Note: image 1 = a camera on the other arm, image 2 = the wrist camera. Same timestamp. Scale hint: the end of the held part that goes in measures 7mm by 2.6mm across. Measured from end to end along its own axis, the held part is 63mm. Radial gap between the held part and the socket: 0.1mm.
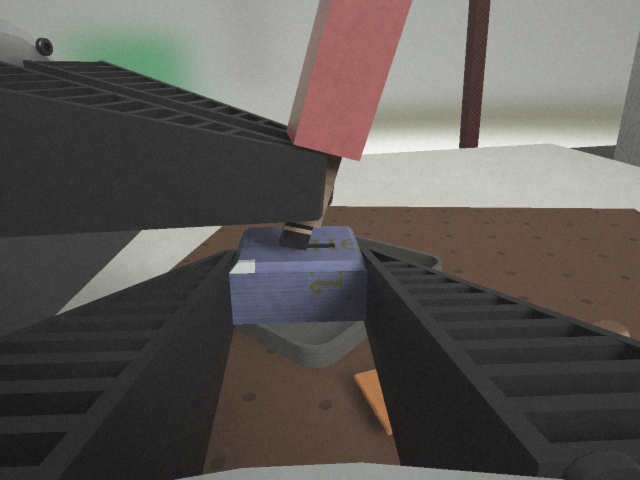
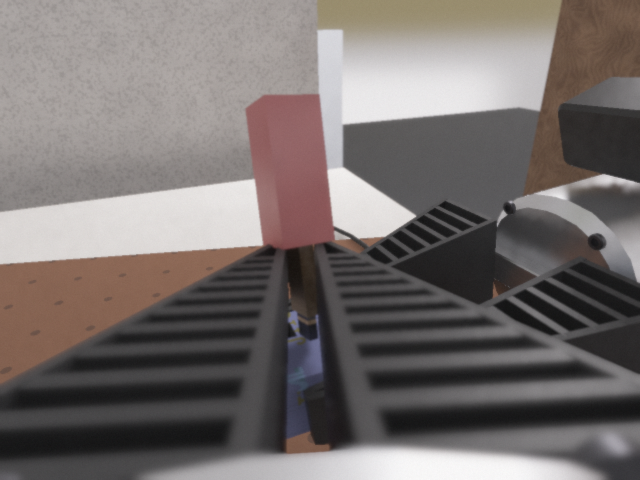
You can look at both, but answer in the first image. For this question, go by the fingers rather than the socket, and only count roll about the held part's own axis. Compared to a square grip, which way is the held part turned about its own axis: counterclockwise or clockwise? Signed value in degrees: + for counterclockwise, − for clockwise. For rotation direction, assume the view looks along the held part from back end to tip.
24
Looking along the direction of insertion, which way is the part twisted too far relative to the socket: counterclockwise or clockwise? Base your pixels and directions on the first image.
counterclockwise
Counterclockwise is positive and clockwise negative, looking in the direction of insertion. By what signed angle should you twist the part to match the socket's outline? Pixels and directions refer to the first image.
-8°
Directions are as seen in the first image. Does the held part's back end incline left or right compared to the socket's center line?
right
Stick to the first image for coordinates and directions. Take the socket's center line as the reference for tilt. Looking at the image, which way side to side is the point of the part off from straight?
Left
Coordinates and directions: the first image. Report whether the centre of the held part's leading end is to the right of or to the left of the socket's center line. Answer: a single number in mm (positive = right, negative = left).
-7.4
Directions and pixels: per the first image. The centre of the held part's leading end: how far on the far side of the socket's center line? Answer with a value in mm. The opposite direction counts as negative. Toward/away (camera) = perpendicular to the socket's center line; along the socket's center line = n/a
-4.0
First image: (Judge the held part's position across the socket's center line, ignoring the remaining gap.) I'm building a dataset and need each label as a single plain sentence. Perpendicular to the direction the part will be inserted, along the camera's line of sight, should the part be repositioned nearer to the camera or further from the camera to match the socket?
It should be repositioned further from the camera.
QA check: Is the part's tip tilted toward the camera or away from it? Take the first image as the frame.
The tip is tilted 2° away from the camera.
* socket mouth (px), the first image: [320, 245]
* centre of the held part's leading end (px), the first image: [292, 246]
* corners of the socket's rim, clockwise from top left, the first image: [306, 243], [333, 243], [334, 247], [307, 247]
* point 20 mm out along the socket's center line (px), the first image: [320, 171]
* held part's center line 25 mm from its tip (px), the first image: [319, 151]
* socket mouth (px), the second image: [288, 330]
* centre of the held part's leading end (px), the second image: [308, 336]
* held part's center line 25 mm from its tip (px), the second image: [298, 247]
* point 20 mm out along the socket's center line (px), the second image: [282, 269]
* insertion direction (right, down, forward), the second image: [0.05, 0.92, 0.39]
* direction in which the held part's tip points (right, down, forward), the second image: [0.11, 0.99, 0.13]
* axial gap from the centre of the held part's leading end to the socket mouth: 1.6 mm
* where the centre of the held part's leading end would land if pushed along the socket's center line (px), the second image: [309, 341]
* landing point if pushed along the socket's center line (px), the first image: [292, 251]
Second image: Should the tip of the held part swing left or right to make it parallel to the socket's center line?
left
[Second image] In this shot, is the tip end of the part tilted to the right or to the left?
It's tilted to the right.
